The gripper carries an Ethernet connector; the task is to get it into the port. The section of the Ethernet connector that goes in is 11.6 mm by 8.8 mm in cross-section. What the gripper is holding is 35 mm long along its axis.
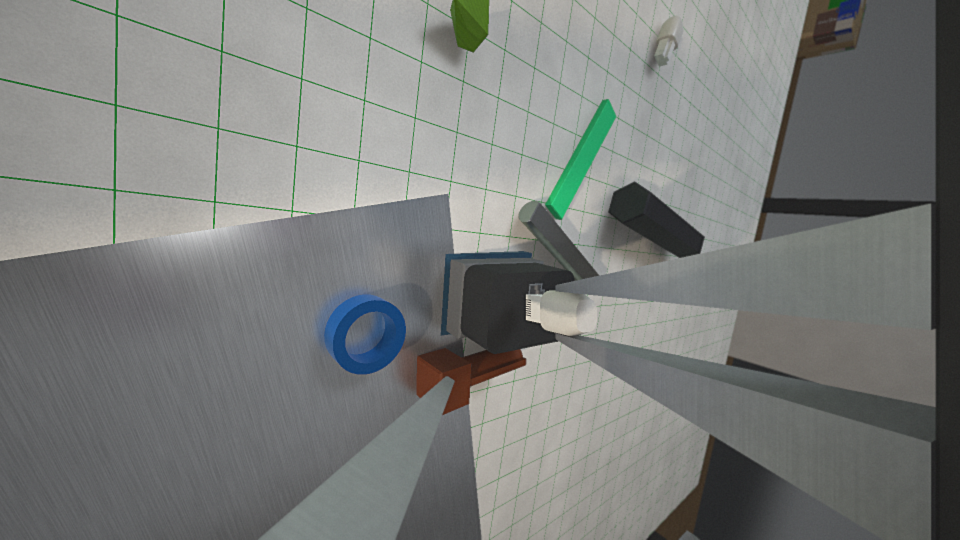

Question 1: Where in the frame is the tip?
(531, 306)

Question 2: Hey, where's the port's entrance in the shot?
(534, 297)

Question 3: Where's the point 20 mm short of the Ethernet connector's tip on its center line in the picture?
(560, 311)

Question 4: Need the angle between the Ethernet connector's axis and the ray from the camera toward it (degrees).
37

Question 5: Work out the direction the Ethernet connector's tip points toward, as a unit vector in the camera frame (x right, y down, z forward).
[-0.44, 0.00, 0.90]

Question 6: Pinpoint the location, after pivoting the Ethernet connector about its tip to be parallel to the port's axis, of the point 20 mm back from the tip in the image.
(563, 319)

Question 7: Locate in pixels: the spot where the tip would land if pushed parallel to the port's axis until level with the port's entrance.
(520, 302)

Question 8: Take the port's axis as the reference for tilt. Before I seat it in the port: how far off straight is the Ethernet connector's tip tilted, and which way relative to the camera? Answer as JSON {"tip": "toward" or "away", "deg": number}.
{"tip": "away", "deg": 9}

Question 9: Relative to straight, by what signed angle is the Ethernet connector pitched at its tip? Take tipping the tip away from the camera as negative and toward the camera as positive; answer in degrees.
-9°

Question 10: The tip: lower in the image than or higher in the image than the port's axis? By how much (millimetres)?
5.0 mm lower

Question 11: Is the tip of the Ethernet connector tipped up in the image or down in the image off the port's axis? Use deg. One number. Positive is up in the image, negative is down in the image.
-8

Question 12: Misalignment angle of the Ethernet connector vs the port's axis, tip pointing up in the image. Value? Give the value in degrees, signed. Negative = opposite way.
-8

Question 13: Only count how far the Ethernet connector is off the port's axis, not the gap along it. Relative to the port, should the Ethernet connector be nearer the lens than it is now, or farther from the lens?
Farther

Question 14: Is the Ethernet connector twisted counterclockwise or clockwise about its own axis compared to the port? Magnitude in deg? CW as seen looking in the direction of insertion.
1° clockwise
